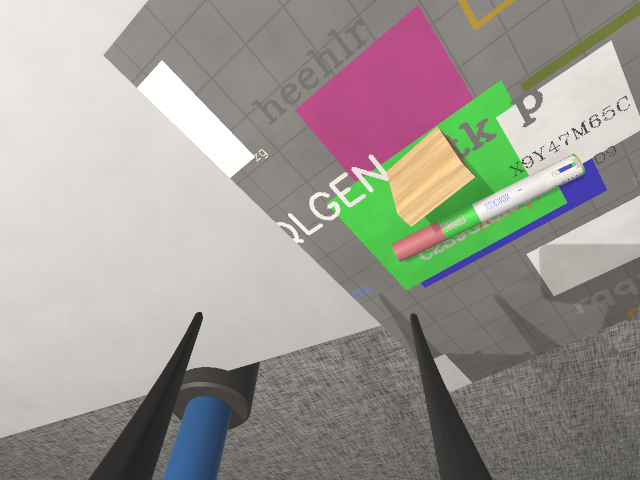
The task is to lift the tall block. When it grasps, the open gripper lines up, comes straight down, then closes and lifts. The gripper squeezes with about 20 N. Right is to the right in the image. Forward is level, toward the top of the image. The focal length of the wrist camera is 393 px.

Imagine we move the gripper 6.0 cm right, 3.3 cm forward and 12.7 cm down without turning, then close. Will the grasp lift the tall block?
No

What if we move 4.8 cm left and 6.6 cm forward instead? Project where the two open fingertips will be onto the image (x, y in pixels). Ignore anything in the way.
[2, 151] and [273, 149]

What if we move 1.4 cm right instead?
[237, 315] and [446, 317]

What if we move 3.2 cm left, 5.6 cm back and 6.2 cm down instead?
[193, 306] and [326, 307]

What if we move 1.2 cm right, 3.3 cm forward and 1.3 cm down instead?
[230, 225] and [450, 226]

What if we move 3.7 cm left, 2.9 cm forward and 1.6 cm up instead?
[54, 281] and [308, 282]

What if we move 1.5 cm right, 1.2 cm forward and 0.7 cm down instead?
[240, 280] and [449, 282]

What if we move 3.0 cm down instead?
[220, 267] and [399, 268]
